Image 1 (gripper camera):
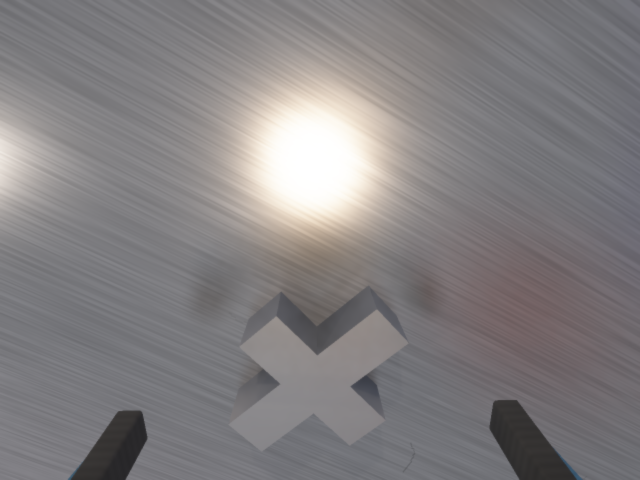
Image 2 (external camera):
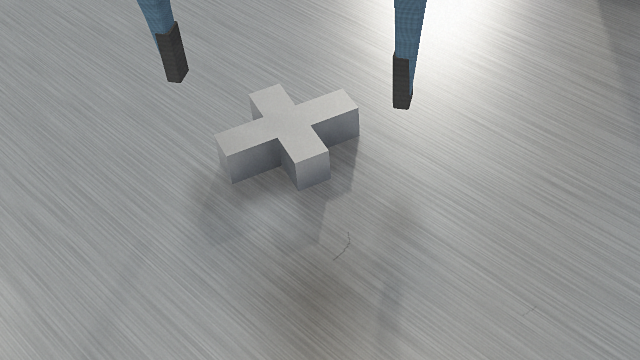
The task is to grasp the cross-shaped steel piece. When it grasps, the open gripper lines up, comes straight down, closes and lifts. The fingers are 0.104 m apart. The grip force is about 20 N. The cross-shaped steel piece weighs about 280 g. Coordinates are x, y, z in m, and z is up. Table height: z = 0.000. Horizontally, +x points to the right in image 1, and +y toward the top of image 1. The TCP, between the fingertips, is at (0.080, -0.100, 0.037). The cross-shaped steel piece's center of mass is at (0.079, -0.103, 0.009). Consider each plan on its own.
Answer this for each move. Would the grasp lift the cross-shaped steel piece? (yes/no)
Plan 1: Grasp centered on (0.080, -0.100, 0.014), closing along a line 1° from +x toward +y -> yes
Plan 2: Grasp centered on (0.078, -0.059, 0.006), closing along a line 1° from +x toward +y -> no
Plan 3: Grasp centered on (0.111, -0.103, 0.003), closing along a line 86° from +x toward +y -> no
